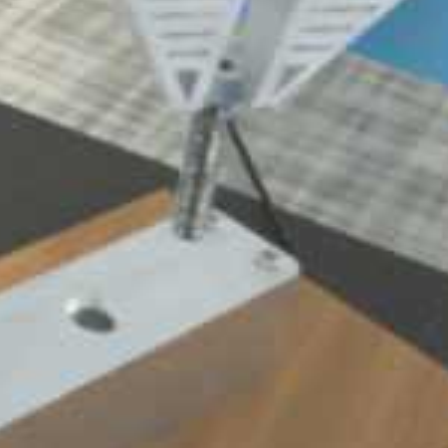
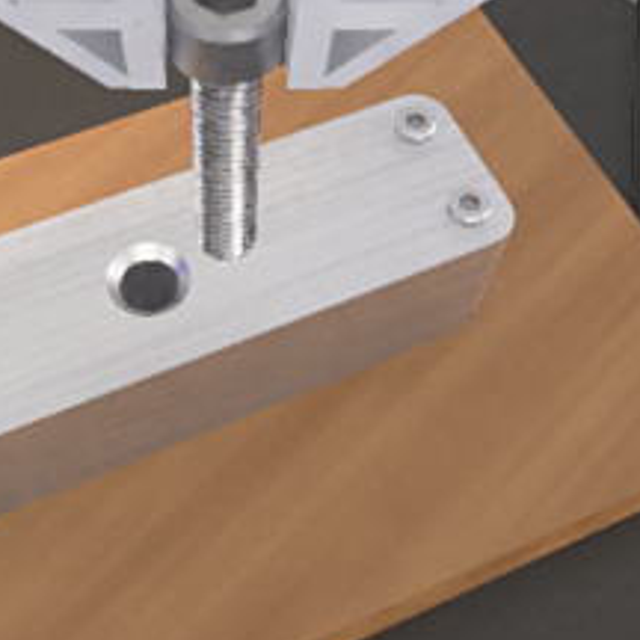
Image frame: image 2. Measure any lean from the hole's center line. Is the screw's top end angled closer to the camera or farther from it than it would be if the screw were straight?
It's angled farther from the camera.
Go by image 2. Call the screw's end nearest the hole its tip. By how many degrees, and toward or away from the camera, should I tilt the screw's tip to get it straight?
3.2 degrees, away from the camera.
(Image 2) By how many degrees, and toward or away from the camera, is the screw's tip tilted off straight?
3.2 degrees, toward the camera.
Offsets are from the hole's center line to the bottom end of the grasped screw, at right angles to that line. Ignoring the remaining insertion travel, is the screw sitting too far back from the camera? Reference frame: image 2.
No.
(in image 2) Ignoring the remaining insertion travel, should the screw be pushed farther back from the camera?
Yes.
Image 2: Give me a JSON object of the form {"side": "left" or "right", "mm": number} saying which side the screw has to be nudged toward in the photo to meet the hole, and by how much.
{"side": "left", "mm": 8.7}
